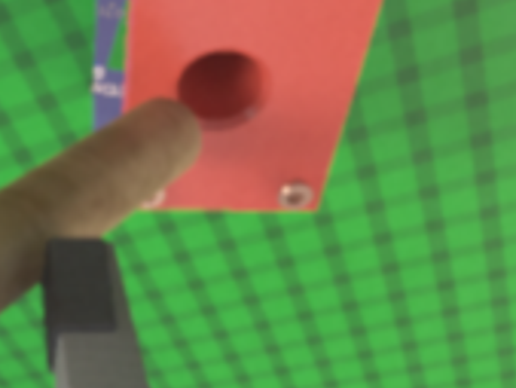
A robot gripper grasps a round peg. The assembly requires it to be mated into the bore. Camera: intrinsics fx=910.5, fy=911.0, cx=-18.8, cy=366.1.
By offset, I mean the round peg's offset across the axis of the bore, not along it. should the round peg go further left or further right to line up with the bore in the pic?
further right
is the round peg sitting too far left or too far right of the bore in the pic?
too far left
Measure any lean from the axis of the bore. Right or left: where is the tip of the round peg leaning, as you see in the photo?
right
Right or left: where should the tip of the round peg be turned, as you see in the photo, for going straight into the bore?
left
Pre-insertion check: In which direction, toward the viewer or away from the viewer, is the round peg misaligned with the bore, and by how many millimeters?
Away from the viewer, 4.7 mm
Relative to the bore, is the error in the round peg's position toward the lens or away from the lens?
Away from the lens
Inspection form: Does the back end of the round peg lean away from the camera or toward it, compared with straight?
The back end leans 24.5° toward the camera.
